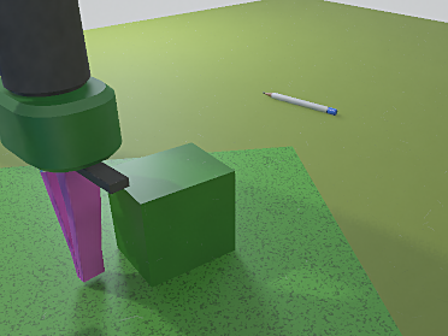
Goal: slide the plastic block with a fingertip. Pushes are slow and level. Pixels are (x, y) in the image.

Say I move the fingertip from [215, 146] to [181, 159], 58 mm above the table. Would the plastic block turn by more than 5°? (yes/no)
yes
